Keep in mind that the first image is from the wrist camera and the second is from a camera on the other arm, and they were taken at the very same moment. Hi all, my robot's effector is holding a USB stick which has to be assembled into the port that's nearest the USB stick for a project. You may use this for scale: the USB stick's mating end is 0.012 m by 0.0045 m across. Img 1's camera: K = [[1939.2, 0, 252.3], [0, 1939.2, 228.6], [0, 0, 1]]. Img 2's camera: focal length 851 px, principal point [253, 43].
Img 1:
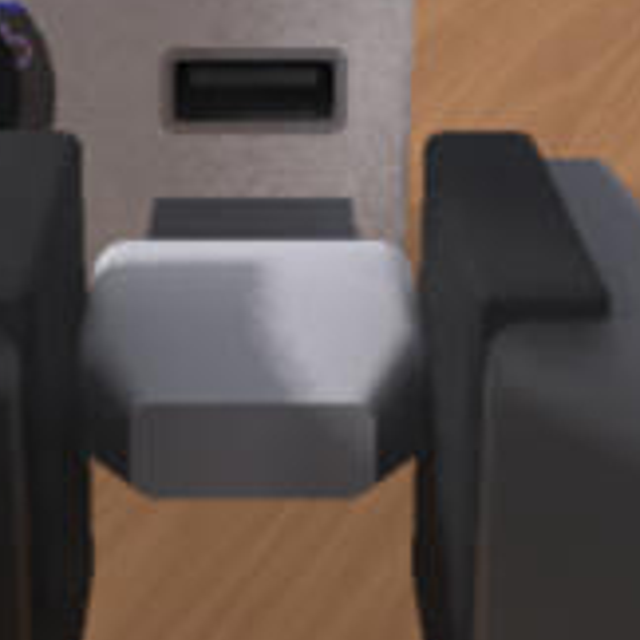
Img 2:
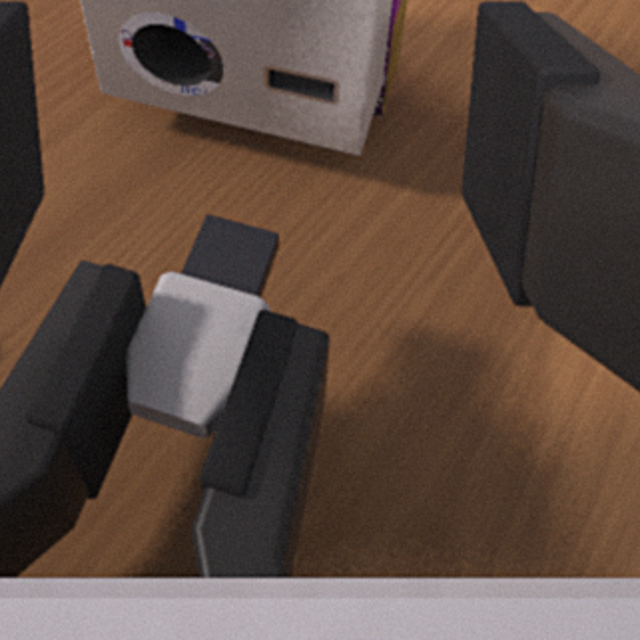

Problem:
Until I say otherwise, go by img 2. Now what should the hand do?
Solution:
It's lined up and straight, so push it straight in.
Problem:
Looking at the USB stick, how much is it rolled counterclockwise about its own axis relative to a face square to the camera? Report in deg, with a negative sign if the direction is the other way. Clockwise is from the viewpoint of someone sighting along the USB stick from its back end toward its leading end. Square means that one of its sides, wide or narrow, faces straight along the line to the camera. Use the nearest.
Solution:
14
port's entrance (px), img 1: [253, 91]
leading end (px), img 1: [252, 230]
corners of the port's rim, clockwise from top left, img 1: [171, 59], [335, 59], [335, 122], [172, 122]
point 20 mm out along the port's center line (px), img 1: [253, 167]
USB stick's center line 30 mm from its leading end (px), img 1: [252, 442]
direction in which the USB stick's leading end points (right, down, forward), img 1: [0.00, -0.32, 0.95]
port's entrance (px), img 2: [301, 85]
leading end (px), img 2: [243, 230]
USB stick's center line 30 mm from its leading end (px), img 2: [170, 413]
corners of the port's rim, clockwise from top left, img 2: [268, 68], [334, 83], [333, 101], [268, 86]
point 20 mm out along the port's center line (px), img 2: [267, 168]
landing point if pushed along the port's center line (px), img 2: [300, 85]
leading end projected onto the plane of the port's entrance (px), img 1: [252, 92]
